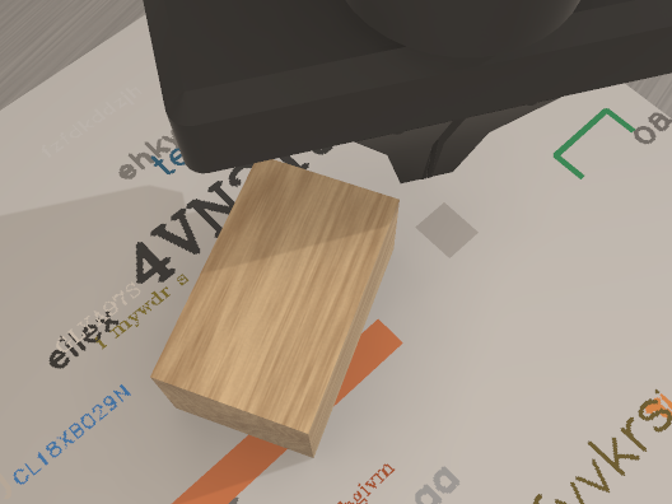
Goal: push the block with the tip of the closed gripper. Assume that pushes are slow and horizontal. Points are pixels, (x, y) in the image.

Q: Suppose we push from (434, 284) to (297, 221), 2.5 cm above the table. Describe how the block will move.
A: It slides, and turns counterclockwise by about 40° (seen from above).
